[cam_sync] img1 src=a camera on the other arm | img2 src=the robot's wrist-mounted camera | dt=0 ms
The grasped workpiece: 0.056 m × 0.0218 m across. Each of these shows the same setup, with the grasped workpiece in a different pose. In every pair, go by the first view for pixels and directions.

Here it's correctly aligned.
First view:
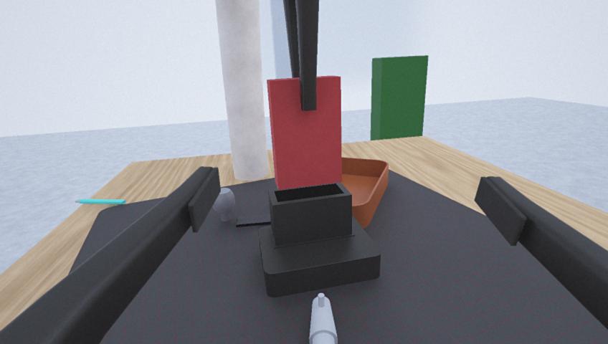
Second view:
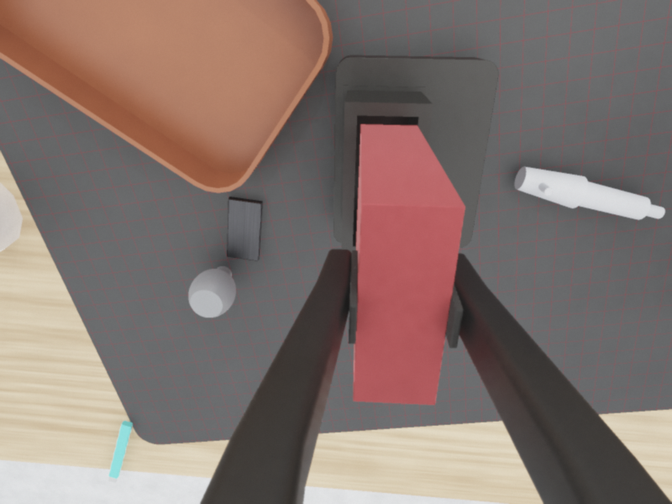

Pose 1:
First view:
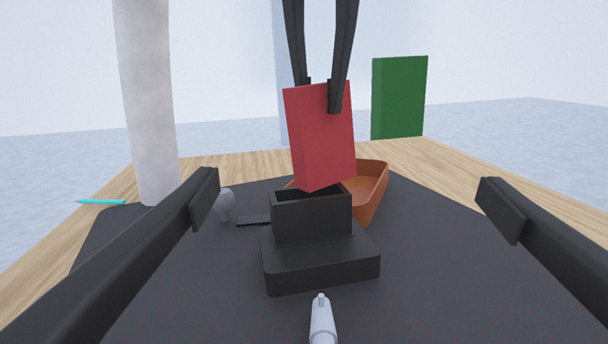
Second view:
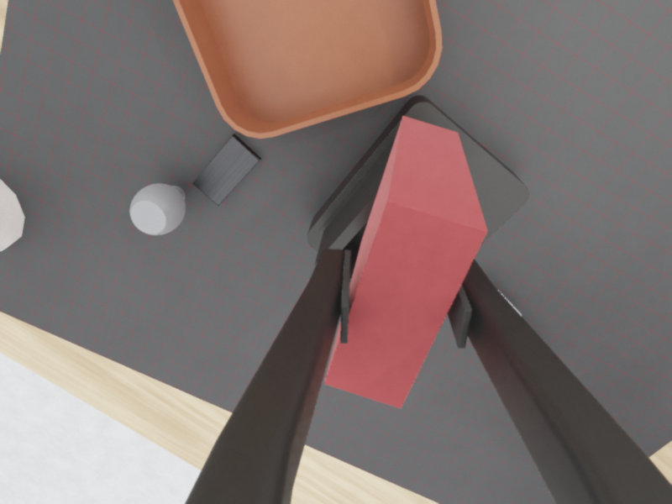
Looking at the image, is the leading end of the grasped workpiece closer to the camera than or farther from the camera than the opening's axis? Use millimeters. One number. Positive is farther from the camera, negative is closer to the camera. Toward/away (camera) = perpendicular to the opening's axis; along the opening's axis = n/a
14.4
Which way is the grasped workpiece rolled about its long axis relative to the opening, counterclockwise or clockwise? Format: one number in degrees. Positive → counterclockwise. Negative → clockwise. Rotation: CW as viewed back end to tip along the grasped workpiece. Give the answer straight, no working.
22
